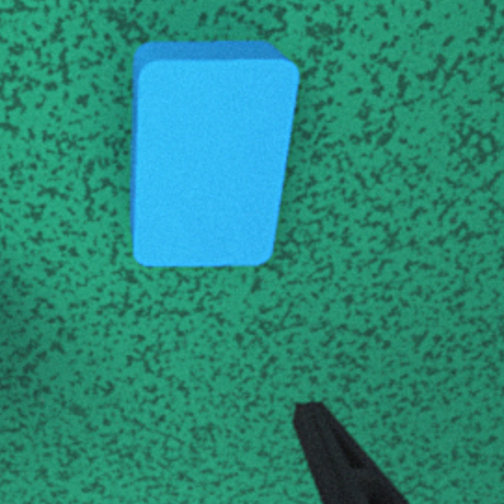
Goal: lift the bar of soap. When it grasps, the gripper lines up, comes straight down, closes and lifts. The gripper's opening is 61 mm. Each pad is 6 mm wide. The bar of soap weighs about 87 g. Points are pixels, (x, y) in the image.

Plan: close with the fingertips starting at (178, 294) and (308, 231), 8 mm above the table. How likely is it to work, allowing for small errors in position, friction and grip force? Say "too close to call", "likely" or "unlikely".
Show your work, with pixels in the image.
Way in: clear.
Between the pads: nothing. They close 6 mm to the side of it.
Answer: unlikely
